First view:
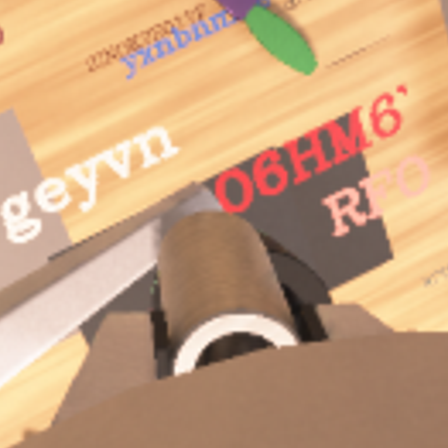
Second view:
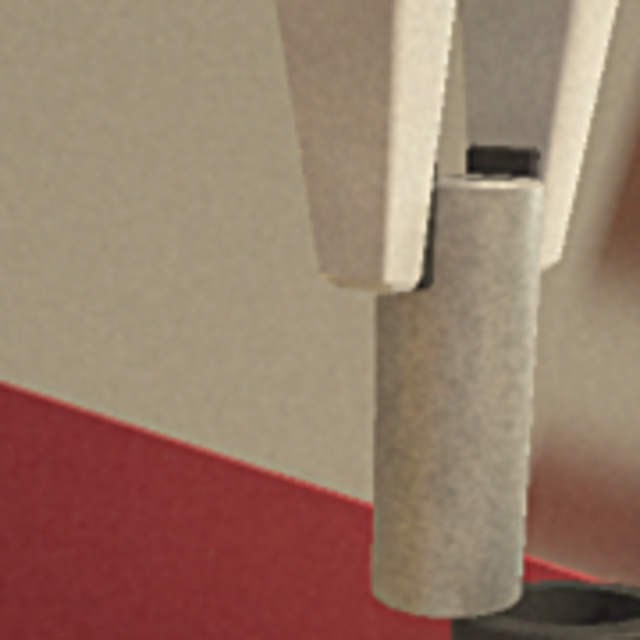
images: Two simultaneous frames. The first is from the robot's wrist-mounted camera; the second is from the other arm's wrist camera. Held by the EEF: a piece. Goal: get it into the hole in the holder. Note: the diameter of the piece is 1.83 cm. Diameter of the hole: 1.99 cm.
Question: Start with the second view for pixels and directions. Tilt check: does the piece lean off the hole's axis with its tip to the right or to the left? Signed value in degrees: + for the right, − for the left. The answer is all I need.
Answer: -2
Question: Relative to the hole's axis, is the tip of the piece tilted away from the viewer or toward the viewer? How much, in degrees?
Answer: away, 8°
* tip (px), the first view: [211, 261]
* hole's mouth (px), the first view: [254, 332]
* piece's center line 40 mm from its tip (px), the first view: [234, 352]
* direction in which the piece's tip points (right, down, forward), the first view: [0.00, -0.26, 0.96]
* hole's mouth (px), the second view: [570, 605]
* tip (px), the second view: [446, 588]
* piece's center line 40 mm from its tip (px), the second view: [458, 254]
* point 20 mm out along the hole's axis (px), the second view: [573, 440]
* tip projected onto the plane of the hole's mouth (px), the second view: [446, 602]
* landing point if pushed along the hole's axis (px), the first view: [210, 259]
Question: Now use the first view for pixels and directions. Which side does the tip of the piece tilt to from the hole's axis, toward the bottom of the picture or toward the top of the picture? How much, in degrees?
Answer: up, 7°
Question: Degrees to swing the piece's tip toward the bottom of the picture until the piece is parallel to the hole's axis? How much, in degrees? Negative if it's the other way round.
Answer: 7
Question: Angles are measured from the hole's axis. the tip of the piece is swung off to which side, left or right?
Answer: right
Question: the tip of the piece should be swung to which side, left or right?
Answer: left
